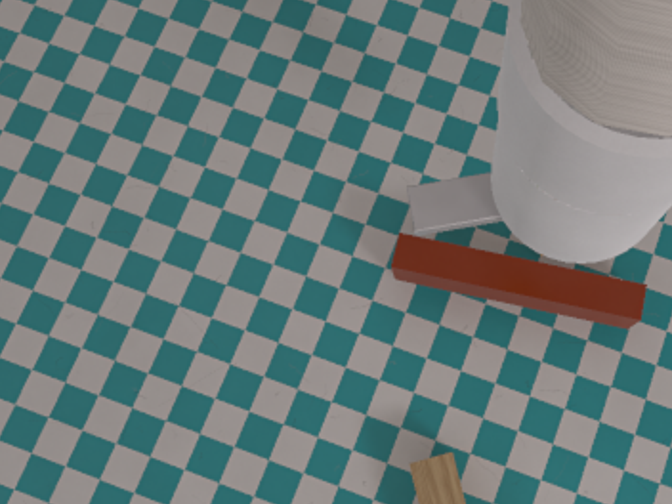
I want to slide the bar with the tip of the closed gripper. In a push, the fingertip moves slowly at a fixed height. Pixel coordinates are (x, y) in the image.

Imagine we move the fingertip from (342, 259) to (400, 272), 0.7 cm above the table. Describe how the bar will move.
It slides along with almost no turn.
